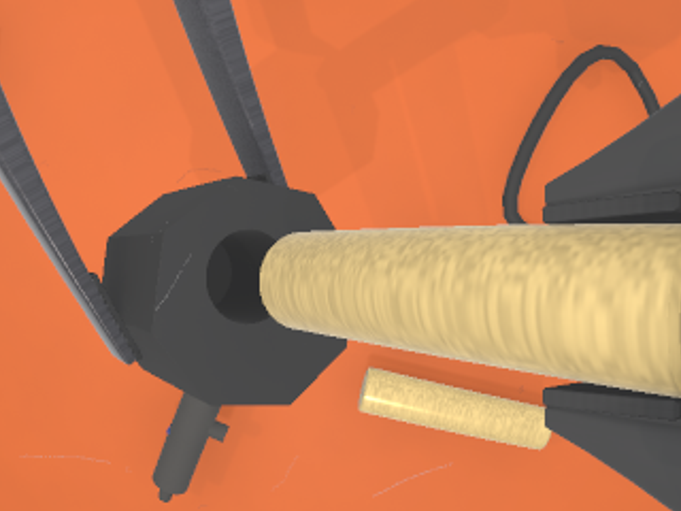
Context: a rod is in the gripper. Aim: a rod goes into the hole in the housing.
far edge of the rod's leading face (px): [335, 283]

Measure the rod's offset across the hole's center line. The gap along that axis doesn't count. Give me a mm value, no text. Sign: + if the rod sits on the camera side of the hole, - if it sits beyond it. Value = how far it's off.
-2.3
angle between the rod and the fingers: 4°
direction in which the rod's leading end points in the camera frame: [-0.69, -0.07, 0.72]
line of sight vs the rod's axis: 31°
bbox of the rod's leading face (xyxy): [261, 237, 335, 323]
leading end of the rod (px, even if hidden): [299, 280]
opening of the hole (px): [249, 276]
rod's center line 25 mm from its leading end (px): [377, 286]
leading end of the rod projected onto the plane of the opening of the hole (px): [258, 277]
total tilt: 0°
